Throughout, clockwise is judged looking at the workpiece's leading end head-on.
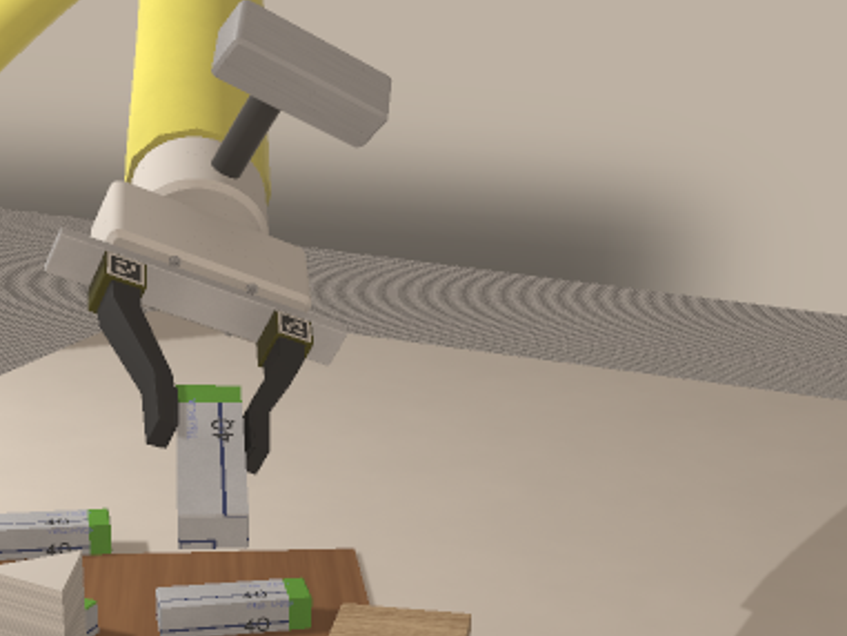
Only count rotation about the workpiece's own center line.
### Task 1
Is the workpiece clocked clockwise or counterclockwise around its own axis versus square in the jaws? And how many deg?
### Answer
counterclockwise, 22.1°
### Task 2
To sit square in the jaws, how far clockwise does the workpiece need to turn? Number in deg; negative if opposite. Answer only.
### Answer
22.1
